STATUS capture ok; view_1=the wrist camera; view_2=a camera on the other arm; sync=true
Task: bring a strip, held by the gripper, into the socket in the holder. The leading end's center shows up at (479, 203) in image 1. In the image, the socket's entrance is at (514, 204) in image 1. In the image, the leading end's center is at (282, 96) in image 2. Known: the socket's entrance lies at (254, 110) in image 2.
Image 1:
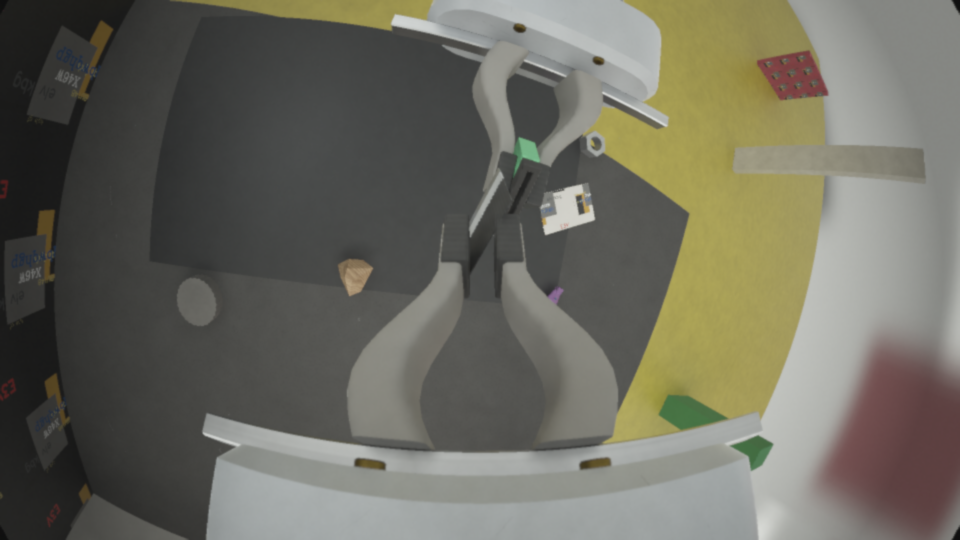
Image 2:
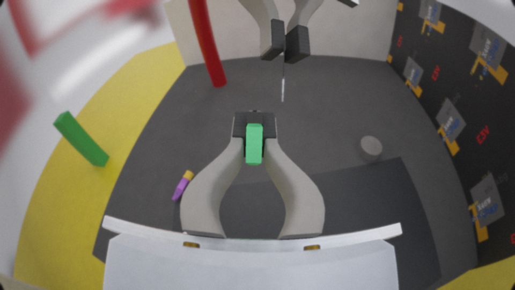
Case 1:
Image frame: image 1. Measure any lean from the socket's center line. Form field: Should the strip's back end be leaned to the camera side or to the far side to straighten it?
The back end should be leaned 11° to the far side.

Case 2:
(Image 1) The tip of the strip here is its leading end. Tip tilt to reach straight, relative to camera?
11° toward the camera.
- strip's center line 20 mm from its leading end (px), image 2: (283, 58)

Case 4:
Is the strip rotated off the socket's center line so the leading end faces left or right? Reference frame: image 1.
left

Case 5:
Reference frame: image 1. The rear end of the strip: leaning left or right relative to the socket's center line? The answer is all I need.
right
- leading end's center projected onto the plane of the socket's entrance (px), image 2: (282, 112)

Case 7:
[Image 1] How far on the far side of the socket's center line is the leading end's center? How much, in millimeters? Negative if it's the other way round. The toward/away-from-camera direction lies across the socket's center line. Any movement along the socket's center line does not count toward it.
-6.5
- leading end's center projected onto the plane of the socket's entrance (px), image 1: (480, 191)
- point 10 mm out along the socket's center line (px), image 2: (255, 91)

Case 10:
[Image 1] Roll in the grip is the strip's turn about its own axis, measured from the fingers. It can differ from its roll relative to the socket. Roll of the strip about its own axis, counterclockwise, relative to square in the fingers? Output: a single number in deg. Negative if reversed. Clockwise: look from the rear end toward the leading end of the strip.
-27

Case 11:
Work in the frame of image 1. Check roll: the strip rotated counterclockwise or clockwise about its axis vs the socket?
clockwise

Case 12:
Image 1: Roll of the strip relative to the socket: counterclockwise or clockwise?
clockwise
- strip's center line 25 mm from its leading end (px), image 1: (486, 240)
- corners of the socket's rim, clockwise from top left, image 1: (527, 171), (533, 173), (503, 234), (498, 233)
